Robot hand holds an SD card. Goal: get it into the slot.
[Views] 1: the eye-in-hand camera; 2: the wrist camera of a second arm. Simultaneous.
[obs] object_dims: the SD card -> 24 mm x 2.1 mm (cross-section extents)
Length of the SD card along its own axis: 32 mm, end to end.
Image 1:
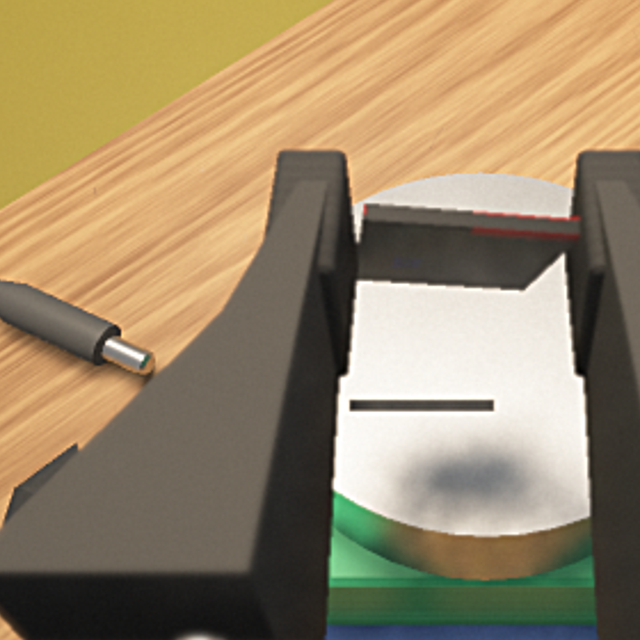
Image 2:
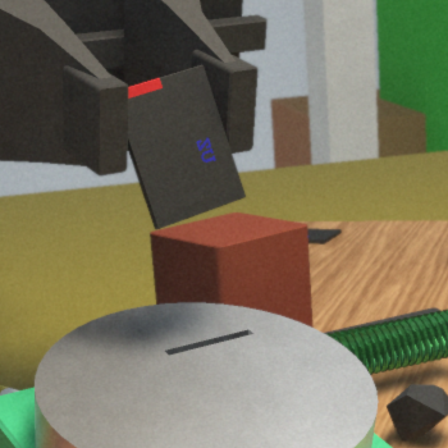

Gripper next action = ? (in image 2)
Swing the SD card's back end 22° right and 20° toward the camera, pivoting on its leading end. Move the SD card 3.9 mm right and 0.6 mm away from the camera. Then slide it straight in.
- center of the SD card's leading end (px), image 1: [439, 278]
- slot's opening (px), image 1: [421, 404]
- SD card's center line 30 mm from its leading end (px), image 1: [471, 224]
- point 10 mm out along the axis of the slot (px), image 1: [419, 370]
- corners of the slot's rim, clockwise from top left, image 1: [349, 398], [494, 398], [494, 410], [348, 410]
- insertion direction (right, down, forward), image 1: [0.00, 0.66, 0.75]
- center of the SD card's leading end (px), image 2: [201, 213]
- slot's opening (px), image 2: [209, 342]
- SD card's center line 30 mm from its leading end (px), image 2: [159, 87]
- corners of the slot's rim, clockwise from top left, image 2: [163, 350], [248, 329], [253, 333], [168, 355]
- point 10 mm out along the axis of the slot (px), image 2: [212, 306]
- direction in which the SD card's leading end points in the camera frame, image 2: [0.31, 0.94, 0.16]
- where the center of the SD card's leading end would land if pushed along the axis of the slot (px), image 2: [193, 342]
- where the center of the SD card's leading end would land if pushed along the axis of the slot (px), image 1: [443, 412]
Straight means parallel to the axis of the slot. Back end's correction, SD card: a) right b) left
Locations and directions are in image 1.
b
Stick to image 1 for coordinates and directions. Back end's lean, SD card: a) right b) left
a
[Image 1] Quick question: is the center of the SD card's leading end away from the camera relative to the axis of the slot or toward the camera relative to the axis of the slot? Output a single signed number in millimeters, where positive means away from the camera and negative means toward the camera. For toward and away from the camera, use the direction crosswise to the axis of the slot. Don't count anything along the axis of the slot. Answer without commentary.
-1.8
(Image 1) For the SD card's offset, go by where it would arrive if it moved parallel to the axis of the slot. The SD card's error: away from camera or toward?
Toward the camera.
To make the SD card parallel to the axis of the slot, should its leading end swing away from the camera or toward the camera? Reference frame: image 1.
toward
